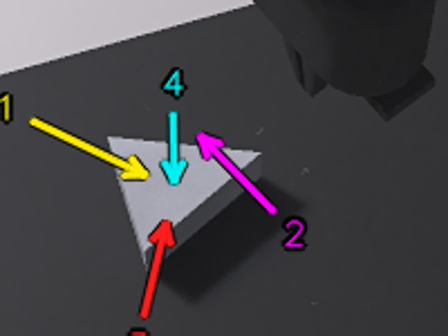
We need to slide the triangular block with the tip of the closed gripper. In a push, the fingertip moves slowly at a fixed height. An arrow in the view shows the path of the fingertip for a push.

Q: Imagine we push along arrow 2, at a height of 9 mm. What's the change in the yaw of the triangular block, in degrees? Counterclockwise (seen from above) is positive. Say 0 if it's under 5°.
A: 49
